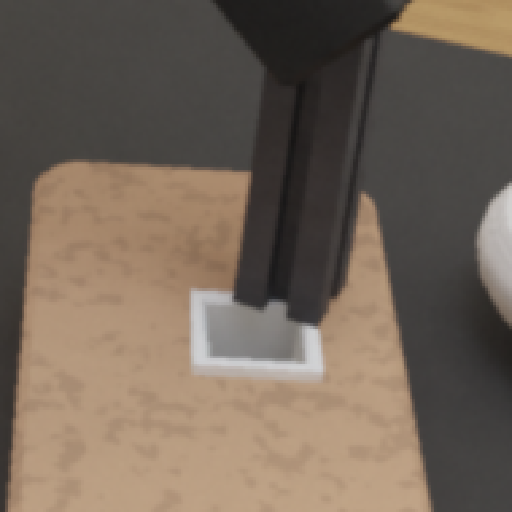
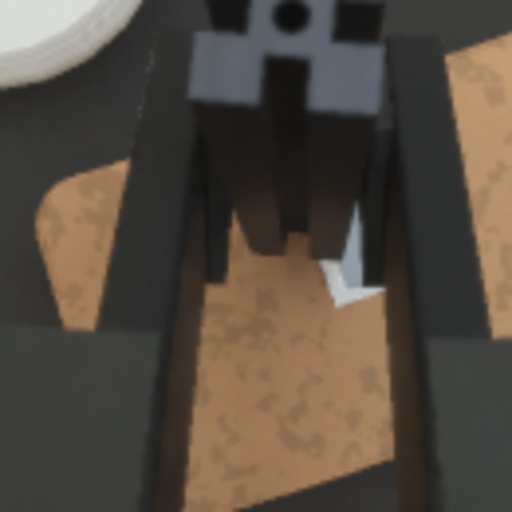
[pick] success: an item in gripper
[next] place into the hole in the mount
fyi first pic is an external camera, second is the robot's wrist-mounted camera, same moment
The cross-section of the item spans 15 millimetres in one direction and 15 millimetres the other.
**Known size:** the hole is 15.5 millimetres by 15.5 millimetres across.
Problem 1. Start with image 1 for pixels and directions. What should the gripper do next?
Roll the item 24° counterclockwise, as seen from its tail end. Move the item 4.8 mm left and 11.4 mm toward the camera. Then push it straight in.
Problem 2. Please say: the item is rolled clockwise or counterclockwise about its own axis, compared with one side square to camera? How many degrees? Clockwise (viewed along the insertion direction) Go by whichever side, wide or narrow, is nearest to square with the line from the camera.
clockwise, 15°
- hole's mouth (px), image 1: [255, 329]
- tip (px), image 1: [289, 292]
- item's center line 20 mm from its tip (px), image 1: [305, 190]
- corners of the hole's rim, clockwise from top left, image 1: [206, 299], [299, 305], [306, 361], [209, 355]
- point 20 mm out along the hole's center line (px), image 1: [268, 225]
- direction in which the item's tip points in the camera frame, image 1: [-0.12, 0.89, 0.43]
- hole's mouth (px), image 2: [374, 228]
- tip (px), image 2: [300, 213]
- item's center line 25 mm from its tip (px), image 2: [299, 189]
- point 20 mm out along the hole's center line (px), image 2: [382, 213]
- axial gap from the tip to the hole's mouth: 0.4 mm
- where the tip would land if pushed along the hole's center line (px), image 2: [300, 214]
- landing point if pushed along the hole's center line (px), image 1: [289, 294]
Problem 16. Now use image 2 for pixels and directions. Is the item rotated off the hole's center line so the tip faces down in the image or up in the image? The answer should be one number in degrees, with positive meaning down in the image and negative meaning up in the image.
1
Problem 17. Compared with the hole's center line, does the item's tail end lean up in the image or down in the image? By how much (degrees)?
up, 1°
